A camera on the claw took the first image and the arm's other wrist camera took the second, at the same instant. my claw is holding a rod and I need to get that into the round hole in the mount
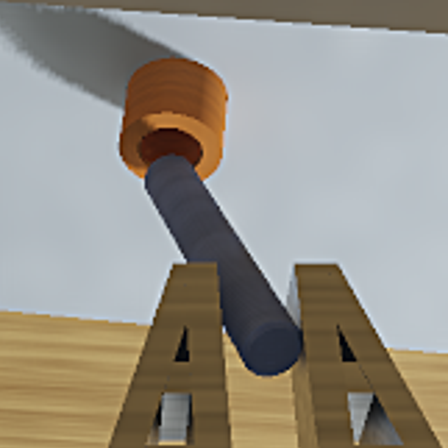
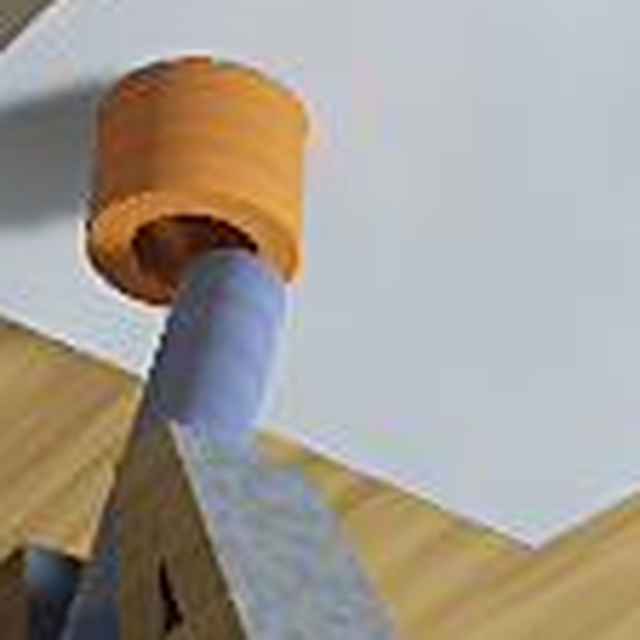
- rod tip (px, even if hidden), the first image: (168, 176)
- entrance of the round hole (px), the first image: (170, 150)
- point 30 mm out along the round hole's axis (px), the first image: (141, 383)
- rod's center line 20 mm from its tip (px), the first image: (224, 268)
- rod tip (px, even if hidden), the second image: (233, 292)
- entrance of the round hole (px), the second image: (192, 253)
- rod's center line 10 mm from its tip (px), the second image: (206, 383)
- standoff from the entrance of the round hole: 1.3 mm
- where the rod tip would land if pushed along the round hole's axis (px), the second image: (234, 272)
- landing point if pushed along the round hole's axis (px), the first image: (169, 168)

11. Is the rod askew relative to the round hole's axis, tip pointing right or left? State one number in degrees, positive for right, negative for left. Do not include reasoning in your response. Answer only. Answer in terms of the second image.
5.8

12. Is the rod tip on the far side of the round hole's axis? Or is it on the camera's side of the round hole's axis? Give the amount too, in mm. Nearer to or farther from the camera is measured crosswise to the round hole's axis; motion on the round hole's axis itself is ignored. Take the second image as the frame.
1.5 mm to the far side

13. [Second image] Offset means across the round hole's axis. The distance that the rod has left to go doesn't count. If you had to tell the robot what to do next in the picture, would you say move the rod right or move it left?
I'd say move it left.

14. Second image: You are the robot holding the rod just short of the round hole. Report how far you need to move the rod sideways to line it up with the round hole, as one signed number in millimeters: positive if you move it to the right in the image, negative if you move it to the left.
-2.3 mm

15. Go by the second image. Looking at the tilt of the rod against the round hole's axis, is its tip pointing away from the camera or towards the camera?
away

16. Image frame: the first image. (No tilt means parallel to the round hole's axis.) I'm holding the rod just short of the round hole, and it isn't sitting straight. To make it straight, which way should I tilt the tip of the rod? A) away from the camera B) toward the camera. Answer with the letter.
B

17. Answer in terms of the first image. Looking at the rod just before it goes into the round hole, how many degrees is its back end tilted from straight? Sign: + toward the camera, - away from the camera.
+21.8°
